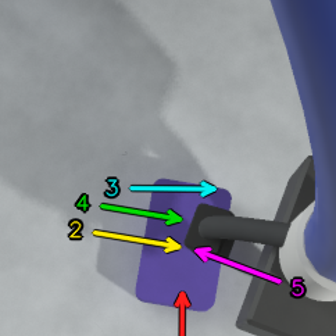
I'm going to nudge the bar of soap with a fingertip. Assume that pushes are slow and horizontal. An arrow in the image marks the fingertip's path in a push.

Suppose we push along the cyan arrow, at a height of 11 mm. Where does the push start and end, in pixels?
From (131, 188) to (213, 189)

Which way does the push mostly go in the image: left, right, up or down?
right

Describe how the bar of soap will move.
It slides, and turns clockwise by about 45° (seen from above).
